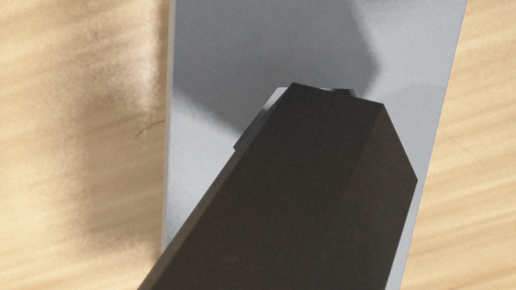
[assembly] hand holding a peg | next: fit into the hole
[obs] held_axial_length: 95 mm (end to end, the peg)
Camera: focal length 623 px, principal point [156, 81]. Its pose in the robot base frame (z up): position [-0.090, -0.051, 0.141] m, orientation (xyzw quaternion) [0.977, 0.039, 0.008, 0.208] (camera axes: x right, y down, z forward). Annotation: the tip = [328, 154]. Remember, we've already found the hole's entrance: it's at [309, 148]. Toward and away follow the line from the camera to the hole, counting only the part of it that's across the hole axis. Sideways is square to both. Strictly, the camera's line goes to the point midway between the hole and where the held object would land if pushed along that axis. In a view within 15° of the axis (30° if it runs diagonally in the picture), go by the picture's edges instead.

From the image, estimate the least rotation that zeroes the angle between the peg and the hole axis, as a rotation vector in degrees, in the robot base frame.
[-10, 28, 0]
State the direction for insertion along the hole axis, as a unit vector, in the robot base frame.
[0.00, 0.00, -1.00]
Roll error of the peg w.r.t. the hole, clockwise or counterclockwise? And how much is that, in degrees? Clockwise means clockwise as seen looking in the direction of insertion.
1° counterclockwise
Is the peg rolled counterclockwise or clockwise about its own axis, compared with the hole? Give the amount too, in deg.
1° counterclockwise
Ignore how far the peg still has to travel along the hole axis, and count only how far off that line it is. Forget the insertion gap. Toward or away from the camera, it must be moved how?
Away from the camera
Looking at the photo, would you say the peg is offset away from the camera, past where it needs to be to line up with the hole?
No
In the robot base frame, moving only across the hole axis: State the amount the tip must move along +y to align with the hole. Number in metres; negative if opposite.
-0.0064
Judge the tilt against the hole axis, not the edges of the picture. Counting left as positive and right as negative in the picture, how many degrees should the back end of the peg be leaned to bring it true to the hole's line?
-30°
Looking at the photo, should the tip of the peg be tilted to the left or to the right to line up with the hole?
To the left.
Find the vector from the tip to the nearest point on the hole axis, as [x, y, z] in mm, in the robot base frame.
[0.8, -6.4, 0.0]
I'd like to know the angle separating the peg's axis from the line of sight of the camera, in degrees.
39
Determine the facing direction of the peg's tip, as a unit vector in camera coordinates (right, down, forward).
[0.48, -0.47, 0.74]
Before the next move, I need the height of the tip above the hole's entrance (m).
0.0132
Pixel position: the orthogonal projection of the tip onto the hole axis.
[325, 185]
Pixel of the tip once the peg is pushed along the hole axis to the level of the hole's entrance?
[311, 120]
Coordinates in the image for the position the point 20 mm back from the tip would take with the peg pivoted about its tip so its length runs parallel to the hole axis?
[361, 223]
